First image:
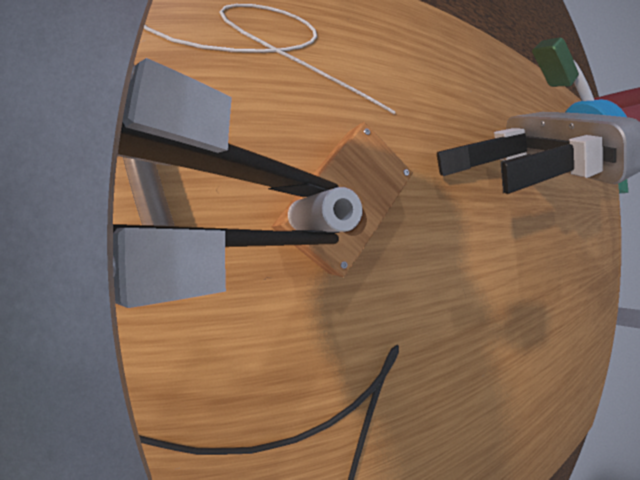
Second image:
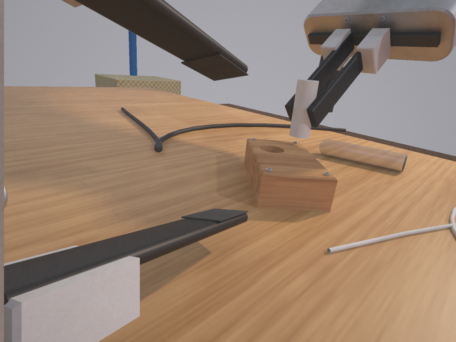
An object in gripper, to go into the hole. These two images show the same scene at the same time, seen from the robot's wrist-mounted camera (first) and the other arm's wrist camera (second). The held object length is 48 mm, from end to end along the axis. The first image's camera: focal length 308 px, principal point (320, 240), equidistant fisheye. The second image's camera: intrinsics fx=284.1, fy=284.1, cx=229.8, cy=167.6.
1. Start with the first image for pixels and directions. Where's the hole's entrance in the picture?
(352, 219)
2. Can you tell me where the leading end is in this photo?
(303, 215)
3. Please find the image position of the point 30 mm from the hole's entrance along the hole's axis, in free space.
(379, 216)
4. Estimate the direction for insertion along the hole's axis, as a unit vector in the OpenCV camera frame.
[-0.38, 0.00, 0.93]
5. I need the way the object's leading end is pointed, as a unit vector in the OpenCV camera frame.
[-0.38, -0.02, 0.93]
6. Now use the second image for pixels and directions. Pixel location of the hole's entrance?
(272, 149)
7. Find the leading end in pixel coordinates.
(299, 135)
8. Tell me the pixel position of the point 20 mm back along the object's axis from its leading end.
(302, 113)
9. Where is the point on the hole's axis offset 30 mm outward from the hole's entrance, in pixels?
(277, 112)
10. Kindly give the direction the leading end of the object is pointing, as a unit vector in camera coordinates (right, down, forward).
[-0.08, 0.94, 0.33]
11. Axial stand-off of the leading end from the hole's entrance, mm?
8 mm
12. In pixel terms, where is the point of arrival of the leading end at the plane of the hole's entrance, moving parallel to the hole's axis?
(297, 144)
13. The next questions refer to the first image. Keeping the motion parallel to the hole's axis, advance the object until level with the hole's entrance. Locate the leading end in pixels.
(298, 216)
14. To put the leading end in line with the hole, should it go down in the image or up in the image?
Down
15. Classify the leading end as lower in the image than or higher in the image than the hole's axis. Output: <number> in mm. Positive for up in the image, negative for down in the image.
7
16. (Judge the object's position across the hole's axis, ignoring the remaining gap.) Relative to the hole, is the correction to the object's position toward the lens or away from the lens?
Away from the lens
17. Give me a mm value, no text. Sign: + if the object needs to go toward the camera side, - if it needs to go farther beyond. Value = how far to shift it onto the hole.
-34
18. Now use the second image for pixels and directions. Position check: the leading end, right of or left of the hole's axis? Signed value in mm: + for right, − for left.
21
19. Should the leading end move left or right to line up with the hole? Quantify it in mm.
Left, 21 mm
